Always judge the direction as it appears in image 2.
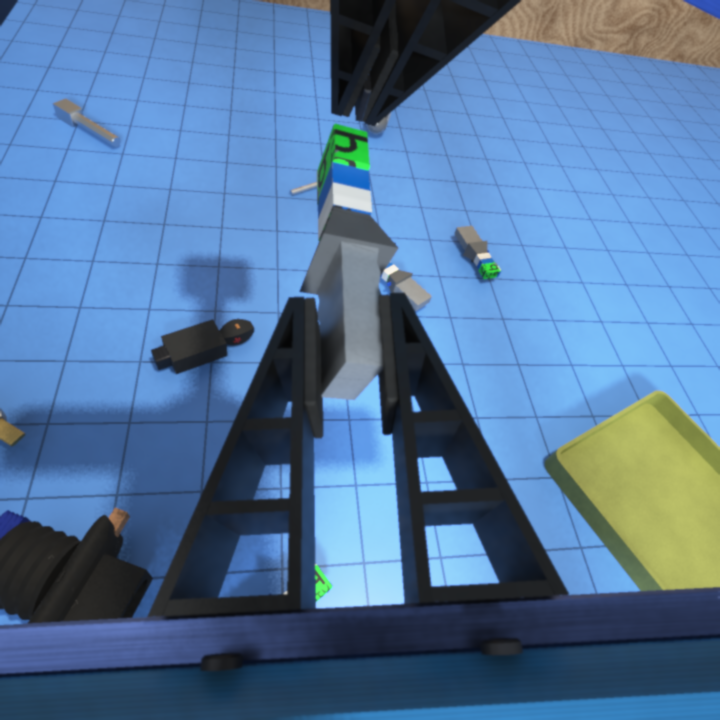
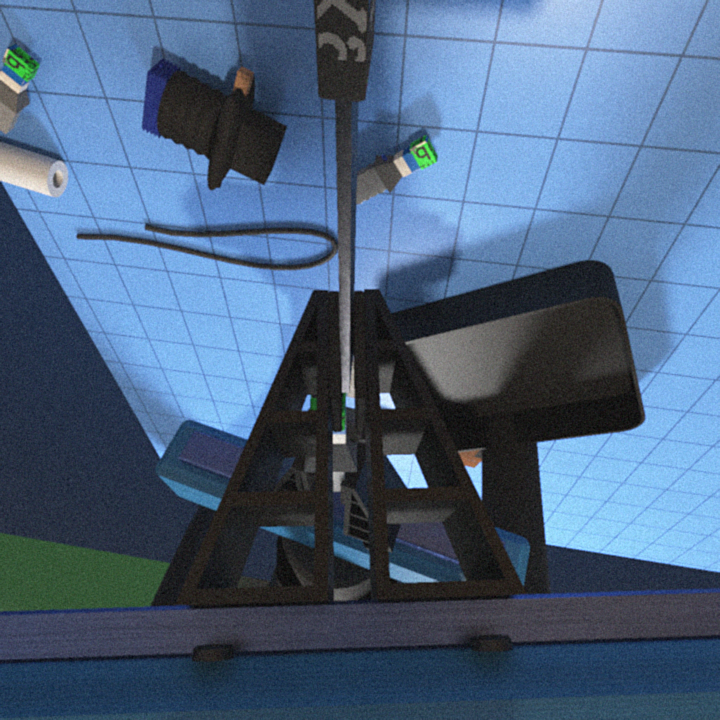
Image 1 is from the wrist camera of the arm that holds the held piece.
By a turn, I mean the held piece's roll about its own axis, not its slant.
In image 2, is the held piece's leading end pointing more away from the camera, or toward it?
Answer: Toward
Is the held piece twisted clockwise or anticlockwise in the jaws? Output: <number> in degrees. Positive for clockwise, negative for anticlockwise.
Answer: -20
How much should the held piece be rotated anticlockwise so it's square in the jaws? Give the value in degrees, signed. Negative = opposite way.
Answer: -20
